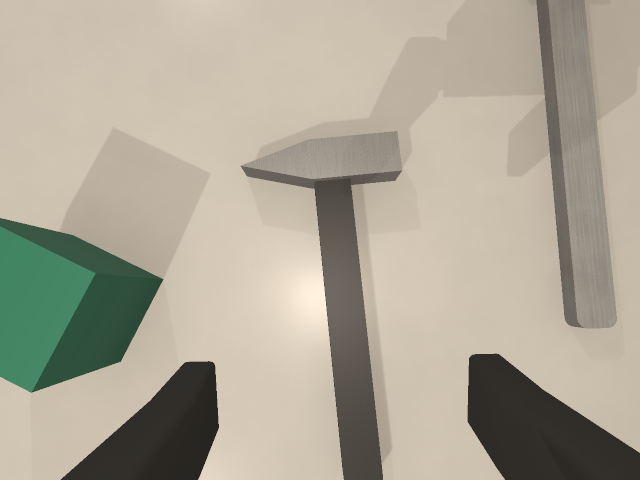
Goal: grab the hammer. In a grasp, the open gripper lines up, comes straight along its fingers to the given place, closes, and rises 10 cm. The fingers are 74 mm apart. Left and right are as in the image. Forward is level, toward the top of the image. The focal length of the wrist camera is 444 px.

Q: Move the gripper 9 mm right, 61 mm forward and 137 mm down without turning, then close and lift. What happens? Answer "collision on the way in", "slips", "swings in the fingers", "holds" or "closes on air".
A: holds

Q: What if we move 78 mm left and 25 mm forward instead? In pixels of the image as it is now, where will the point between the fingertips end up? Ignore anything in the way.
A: (83, 307)

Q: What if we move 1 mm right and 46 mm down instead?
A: (338, 367)

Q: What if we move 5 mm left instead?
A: (324, 393)

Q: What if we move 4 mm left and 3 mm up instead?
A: (329, 395)

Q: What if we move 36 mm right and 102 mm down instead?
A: (401, 349)

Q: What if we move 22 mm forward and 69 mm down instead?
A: (334, 308)

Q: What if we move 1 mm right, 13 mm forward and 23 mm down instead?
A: (341, 341)

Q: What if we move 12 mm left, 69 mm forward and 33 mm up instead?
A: (296, 125)
